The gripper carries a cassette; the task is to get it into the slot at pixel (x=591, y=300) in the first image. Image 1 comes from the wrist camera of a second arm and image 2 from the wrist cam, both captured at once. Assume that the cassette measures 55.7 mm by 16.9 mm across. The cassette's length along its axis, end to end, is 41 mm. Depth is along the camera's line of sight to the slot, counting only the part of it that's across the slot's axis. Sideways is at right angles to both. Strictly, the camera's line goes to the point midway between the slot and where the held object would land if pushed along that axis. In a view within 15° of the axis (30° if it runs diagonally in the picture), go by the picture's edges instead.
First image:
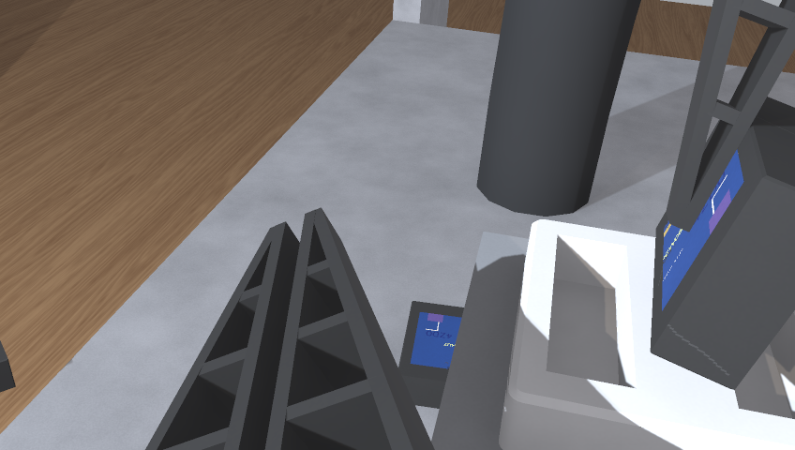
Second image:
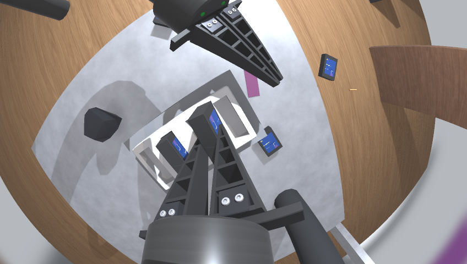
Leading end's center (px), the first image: [688, 298]
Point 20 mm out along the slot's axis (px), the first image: [608, 230]
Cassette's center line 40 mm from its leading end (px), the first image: [789, 142]
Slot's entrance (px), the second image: [231, 119]
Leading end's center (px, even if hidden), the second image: [215, 125]
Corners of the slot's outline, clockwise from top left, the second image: [212, 103], [226, 95], [249, 134], [237, 142]
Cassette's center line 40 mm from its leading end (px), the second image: [209, 142]
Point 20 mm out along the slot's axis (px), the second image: [234, 123]
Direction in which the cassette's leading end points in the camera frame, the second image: [0.03, -0.44, 0.90]
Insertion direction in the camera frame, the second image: [-0.15, -0.30, 0.94]
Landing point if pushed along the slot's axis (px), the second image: [214, 122]
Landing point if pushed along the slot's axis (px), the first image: [676, 335]

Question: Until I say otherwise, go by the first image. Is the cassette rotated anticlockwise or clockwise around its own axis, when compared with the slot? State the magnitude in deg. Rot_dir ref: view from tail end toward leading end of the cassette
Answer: Clockwise, 6°

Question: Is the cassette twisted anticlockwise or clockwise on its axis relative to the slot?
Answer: Clockwise

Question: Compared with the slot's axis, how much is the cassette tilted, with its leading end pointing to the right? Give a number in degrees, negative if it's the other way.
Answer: -13

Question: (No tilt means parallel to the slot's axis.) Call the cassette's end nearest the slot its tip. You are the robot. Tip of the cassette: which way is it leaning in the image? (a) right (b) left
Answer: b

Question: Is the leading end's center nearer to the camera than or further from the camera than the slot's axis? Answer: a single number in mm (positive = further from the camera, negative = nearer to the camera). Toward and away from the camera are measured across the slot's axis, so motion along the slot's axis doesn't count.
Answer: -4

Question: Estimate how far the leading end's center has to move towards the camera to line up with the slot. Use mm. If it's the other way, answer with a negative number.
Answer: -4
